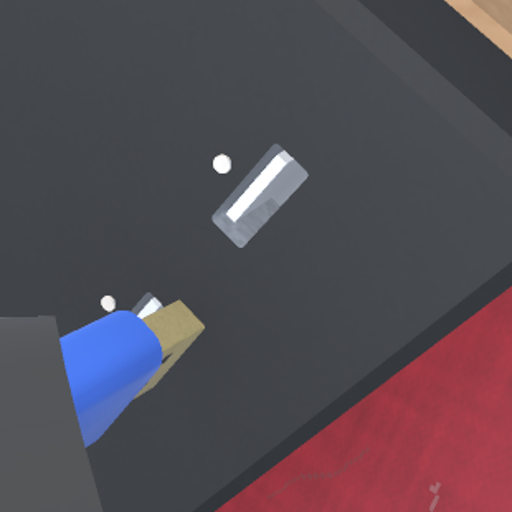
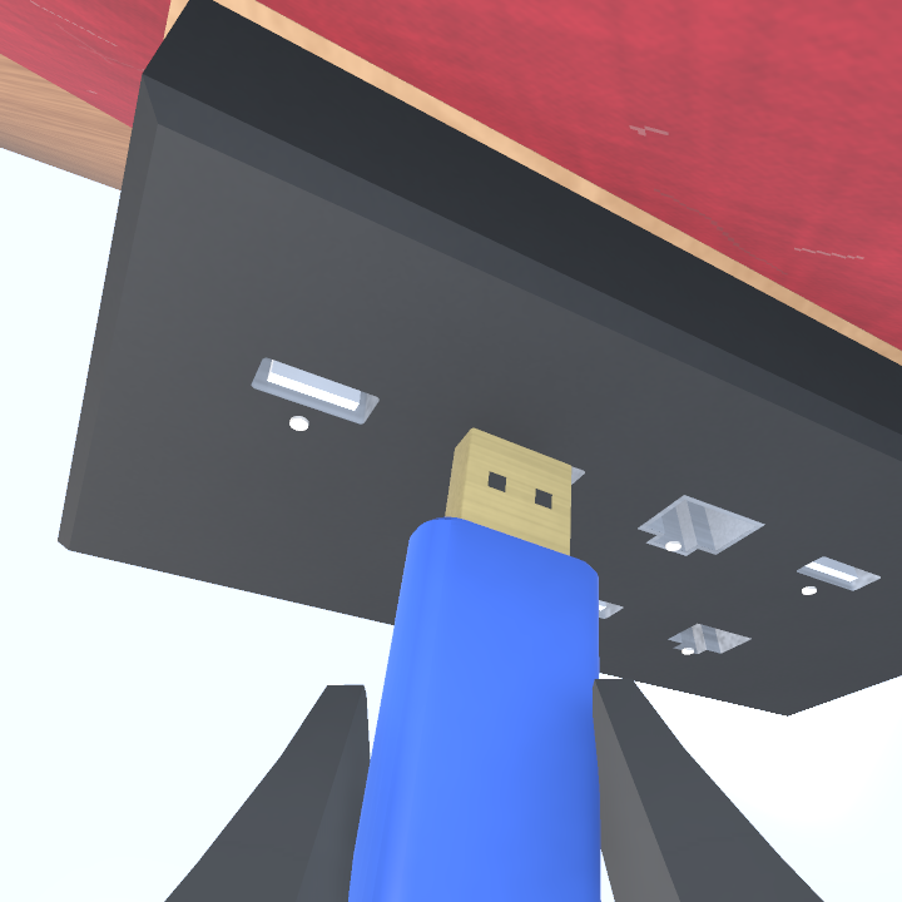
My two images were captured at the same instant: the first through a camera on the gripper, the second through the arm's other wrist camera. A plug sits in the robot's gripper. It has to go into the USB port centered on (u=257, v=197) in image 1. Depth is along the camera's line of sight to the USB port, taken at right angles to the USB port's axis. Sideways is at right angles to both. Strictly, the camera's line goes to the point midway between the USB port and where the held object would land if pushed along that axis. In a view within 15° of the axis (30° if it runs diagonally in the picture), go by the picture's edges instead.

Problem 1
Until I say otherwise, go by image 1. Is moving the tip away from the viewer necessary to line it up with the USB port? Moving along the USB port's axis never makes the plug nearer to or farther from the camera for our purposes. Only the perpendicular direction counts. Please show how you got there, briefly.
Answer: Image 1: tip at [166, 344], USB port at [257, 197]
Image 2: tip at [513, 456], USB port at [315, 392]
Let g be the gap along the axis, d the offset away from image 1's camera, and s the offset downward in image 1
s ≈ 7.4 mm
In image 1 it looks 18.2 mm out along the axis: 0.54 g + 0.84 d - 0.06 s = 18.2
In image 2 it looks 21.5 mm across the axis (right is positive): 0.92 d + 0.38 s = 21.5
Solving: g = 2.9 mm, d = 20.3 mm
=> No

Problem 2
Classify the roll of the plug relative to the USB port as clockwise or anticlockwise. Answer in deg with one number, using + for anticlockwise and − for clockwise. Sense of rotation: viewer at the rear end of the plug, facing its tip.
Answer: +3

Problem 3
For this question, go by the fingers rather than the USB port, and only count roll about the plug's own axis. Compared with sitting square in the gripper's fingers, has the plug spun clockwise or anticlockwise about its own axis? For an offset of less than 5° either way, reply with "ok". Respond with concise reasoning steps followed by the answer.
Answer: Across its tip, its midline runs from [153, 330] to [179, 358]
Square in the fingers, that would run from [150, 337] to [182, 351]
So it's rolled about 27° clockwise
=> Clockwise

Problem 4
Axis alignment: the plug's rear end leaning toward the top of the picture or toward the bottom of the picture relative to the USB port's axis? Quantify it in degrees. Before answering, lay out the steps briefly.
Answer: Tip at [166, 344]
10 mm back along its center line: [117, 371]
If it were straight, that would be at [118, 380]
The difference has a component of 8.2 px toward the top of the picture
At about 9.04 px/mm, that's 8.2 / 9.04 = 0.9 mm
Its rear end leans asin(0.9 / 10) = 5° that way, so its tip points toward the bottom of the picture
=> Up, 5°

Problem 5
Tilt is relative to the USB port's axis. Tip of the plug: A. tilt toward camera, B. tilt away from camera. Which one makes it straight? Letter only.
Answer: A

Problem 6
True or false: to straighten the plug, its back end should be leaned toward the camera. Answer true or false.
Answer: false

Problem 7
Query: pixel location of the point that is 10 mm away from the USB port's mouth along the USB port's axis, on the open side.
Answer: [210, 228]

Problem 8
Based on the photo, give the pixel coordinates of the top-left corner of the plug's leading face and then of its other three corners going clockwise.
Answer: [180, 298], [206, 326], [153, 387], [129, 360]

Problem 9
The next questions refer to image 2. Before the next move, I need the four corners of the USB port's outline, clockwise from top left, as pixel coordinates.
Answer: [263, 356], [380, 398], [362, 425], [250, 387]

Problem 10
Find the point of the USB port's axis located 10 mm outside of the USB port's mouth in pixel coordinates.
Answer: [302, 470]

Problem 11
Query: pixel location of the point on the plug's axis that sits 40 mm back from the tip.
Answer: [477, 894]

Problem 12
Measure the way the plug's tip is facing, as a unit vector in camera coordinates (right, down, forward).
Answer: [0.12, -0.79, 0.60]

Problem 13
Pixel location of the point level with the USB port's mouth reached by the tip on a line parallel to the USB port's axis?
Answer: [512, 434]

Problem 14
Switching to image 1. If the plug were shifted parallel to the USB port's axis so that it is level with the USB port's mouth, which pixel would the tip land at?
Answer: [179, 334]

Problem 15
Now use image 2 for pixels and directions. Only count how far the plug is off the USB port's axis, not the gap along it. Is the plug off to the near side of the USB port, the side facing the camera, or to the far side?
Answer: far

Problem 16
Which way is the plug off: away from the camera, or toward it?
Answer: away
